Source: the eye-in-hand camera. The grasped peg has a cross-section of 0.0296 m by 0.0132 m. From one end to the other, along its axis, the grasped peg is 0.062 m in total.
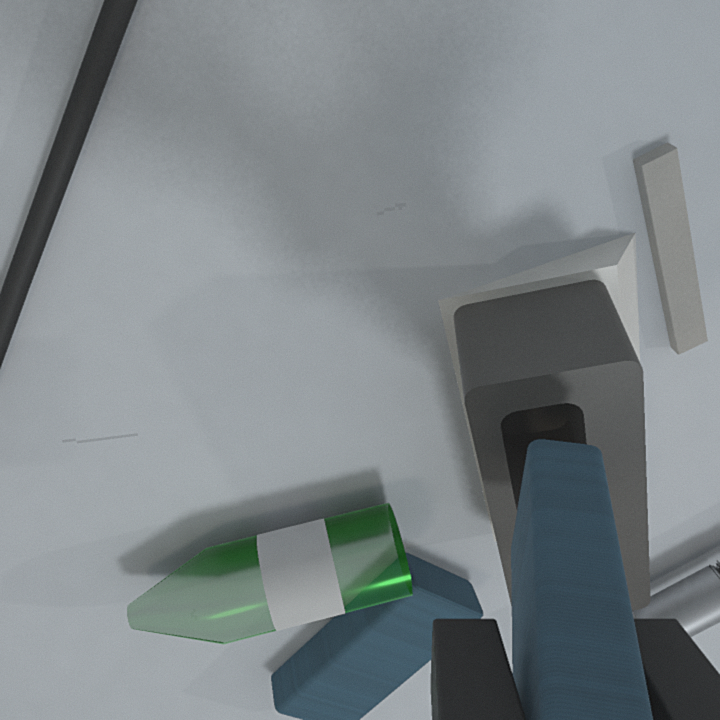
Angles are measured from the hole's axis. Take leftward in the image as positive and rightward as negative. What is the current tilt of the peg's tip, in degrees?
-5°
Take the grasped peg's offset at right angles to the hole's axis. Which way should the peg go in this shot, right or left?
It should go right.
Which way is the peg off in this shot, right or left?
It's off to the left.
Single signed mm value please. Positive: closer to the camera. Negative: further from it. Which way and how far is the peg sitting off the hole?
3
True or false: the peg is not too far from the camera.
True
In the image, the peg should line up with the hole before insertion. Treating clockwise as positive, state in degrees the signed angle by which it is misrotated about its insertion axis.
+15°
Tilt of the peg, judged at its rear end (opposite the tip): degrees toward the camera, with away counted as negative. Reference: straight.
10°
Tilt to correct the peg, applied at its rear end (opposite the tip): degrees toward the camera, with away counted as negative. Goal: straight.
-10°
